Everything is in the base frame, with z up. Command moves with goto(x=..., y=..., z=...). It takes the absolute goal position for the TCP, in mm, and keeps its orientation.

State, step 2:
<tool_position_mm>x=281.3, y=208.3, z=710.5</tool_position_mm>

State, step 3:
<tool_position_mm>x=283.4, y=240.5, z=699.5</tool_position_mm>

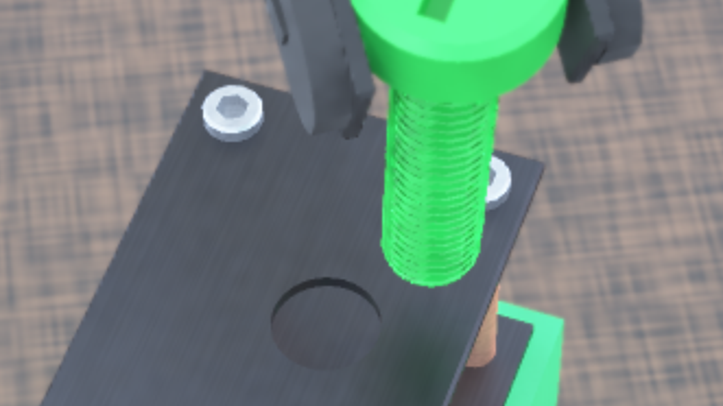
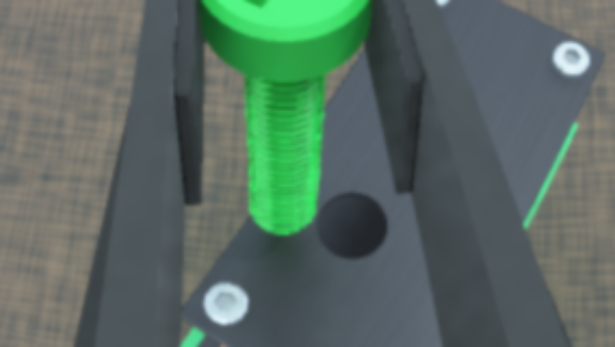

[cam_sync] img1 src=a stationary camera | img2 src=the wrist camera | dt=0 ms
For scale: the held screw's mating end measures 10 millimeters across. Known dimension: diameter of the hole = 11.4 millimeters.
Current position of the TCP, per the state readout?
x=283.4, y=240.5, z=699.5
